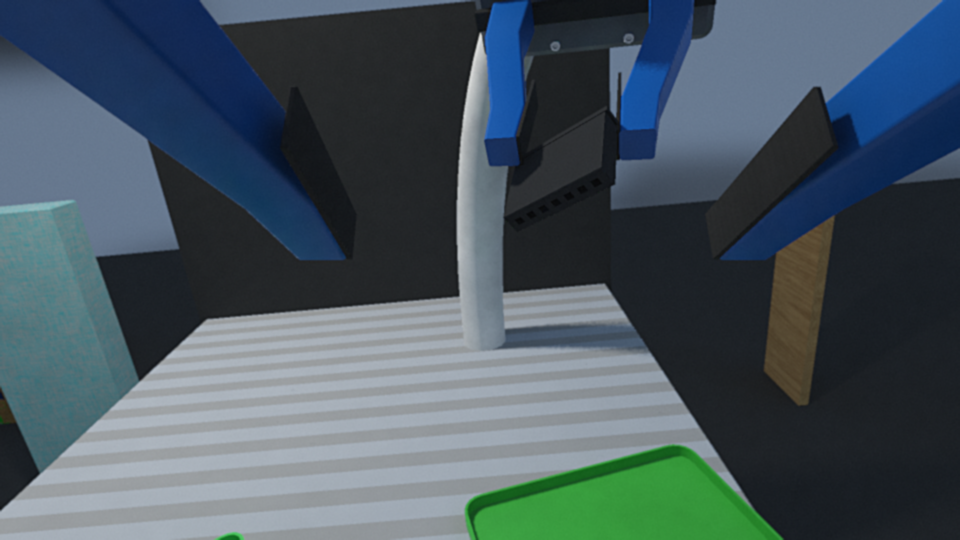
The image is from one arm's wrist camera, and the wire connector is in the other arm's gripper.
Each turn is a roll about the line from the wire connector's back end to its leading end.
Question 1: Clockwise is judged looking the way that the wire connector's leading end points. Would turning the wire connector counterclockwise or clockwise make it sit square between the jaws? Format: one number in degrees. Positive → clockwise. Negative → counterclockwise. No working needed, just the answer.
-30
